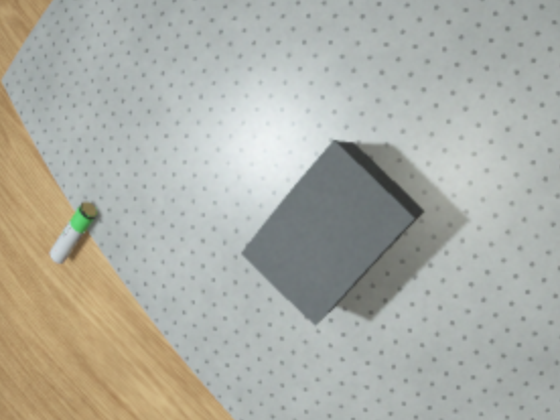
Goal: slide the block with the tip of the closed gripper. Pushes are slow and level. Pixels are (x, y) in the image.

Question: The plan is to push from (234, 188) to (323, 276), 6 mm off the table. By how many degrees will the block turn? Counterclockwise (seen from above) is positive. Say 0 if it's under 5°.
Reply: 60
